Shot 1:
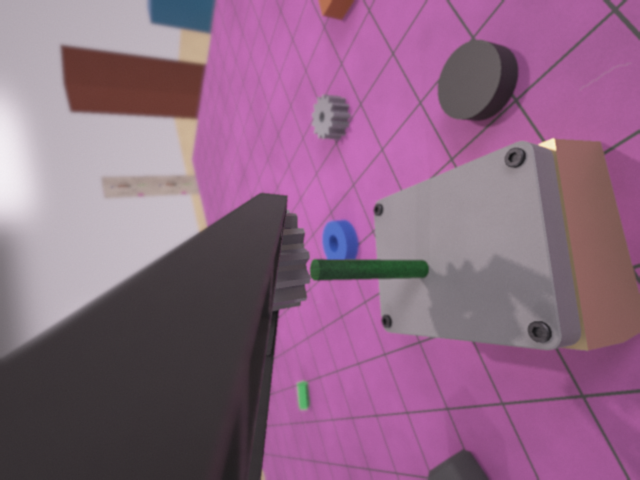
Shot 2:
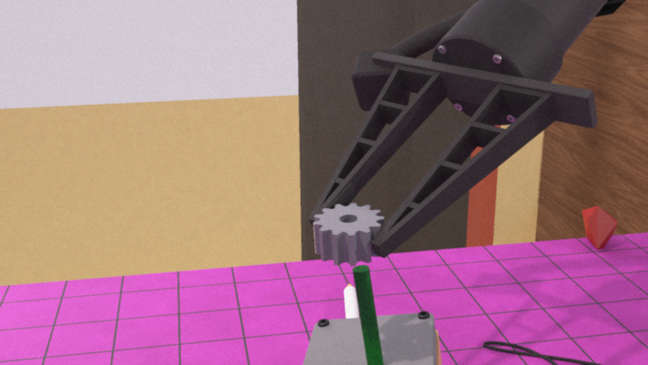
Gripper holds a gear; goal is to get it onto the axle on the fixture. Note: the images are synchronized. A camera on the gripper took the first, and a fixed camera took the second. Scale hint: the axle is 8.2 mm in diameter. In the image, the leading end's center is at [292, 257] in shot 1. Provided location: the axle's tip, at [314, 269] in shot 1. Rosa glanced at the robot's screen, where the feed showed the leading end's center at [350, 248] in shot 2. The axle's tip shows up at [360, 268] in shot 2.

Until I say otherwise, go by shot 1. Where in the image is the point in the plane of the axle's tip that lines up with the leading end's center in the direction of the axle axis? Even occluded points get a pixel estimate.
[317, 258]
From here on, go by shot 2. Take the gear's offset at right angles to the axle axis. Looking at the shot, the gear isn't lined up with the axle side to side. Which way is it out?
Left
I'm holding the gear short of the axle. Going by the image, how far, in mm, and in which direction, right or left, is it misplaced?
3.6 mm, left
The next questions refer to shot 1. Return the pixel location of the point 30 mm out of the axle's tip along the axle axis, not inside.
[232, 270]
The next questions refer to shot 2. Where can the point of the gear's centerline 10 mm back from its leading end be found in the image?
[349, 229]
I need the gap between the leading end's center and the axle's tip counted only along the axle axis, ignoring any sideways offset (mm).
9.8
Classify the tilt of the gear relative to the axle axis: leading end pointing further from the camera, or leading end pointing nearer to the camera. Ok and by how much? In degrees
6.9 degrees further
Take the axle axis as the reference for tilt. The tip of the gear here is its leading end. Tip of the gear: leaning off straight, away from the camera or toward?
Away
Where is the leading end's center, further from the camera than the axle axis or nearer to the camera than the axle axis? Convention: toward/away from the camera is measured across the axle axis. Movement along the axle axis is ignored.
further
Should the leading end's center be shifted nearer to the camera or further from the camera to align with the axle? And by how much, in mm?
3.2 mm nearer
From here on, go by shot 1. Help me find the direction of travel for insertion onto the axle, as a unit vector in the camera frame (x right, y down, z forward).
[0.88, 0.03, 0.47]
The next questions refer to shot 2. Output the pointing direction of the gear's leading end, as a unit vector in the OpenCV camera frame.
[0.06, 0.91, 0.41]
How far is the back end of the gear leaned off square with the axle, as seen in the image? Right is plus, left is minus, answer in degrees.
5.3°
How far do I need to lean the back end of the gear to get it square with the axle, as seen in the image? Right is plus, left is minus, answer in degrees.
-5.3°
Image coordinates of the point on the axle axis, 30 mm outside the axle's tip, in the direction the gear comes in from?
[351, 210]
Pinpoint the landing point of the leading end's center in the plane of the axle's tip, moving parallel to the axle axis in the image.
[352, 267]
